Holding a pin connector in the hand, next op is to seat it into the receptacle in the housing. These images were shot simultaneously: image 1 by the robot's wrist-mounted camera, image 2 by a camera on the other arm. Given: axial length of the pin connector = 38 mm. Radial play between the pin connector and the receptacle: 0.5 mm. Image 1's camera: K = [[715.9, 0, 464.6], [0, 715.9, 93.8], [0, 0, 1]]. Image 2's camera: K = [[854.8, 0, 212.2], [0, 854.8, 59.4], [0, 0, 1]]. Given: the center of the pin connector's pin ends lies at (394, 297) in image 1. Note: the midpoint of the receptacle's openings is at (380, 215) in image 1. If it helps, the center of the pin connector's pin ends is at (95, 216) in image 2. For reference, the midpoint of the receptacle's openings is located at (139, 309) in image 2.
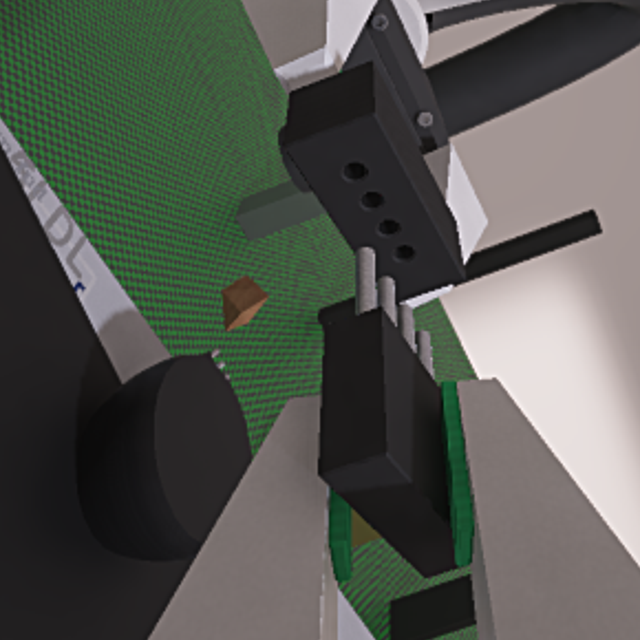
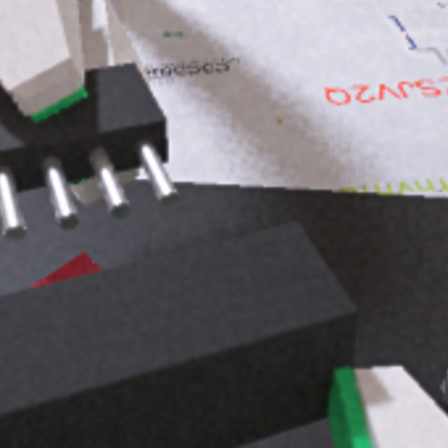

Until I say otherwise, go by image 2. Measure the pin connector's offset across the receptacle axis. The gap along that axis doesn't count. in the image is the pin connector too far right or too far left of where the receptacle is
too far left
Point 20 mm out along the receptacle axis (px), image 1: (383, 296)
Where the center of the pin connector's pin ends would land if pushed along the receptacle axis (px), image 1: (389, 218)
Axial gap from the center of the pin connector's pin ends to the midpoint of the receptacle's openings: 19.6 mm
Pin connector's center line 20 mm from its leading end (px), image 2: (69, 145)

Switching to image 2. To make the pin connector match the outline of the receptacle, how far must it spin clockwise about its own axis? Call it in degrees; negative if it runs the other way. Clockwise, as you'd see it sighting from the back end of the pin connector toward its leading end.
1
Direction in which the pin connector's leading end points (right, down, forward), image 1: [-0.13, -0.56, 0.82]

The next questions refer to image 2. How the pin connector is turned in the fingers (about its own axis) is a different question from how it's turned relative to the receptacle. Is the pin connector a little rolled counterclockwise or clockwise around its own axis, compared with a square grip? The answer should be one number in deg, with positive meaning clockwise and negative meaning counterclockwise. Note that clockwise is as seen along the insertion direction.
-22

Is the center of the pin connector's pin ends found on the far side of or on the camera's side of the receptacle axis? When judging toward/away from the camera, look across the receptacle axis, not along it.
Camera's side

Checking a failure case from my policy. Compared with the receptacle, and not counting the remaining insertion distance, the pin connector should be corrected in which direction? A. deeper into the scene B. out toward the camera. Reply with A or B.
A

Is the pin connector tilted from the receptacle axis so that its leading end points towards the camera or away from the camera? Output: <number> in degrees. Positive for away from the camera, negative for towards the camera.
0
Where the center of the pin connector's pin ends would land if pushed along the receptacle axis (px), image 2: (127, 305)
